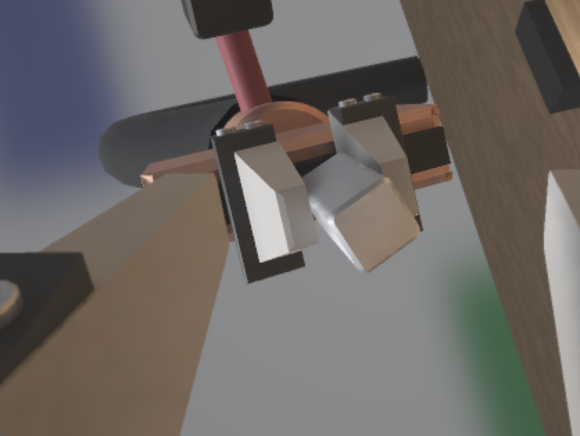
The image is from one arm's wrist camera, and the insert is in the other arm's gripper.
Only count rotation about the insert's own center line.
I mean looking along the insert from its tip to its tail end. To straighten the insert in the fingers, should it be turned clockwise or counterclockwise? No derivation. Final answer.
clockwise
